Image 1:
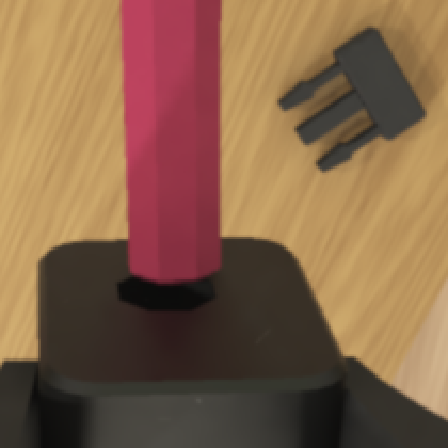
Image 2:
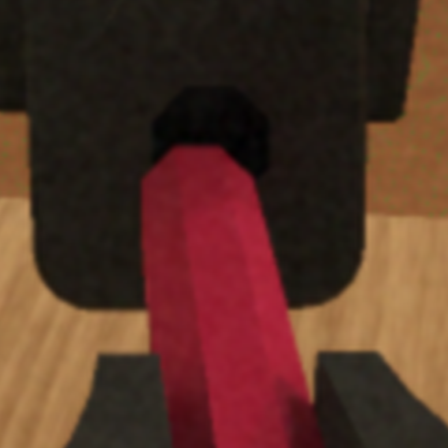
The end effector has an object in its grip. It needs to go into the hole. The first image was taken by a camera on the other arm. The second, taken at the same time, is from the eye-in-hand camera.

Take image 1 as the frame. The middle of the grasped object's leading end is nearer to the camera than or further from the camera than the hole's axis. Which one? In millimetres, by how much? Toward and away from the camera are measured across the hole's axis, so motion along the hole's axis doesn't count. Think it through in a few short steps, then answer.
Tip at (174, 268), hole at (166, 290)
Gap along the axis ≈ 0.4 mm
Pushed straight in, it lands at (174, 271)
Its miss has a component of 18.9 px further from the camera
Scale that way ≈ 3.15 px/mm
Offset = 18.9 / 3.15 = 6.0 mm
=> further, 6.0 mm

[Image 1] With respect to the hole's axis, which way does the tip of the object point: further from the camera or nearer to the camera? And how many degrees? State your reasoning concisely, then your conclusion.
If it were straight, the object would be seen about 66° from end-on
It's seen about 68° from end-on
Its rear end leans 68 - 66 = 2° further from the camera, so its tip points nearer to the camera
=> nearer, 2°

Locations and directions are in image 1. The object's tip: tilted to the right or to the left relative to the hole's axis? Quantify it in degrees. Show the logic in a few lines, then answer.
Tip at (174, 268)
30 mm back along its center line: (170, 39)
If it were straight, that would be at (180, 41)
The difference has a component of 9.9 px to the left
At about 8.23 px/mm, that's 9.9 / 8.23 = 1.2 mm
Its rear end leans asin(1.2 / 30) = 2° that way, so its tip points to the right
=> right, 2°
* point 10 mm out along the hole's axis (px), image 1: (167, 217)
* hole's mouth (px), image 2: (210, 144)
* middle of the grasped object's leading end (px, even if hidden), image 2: (196, 200)
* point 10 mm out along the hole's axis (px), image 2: (212, 164)
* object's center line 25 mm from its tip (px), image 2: (207, 267)
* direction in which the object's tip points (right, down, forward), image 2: [-0.02, -0.35, 0.94]
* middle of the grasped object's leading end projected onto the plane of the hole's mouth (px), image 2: (196, 199)

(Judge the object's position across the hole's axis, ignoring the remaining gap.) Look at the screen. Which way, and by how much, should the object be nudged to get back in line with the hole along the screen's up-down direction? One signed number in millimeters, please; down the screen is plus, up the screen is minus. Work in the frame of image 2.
-5.9 mm

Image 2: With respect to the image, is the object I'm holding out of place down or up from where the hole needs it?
down
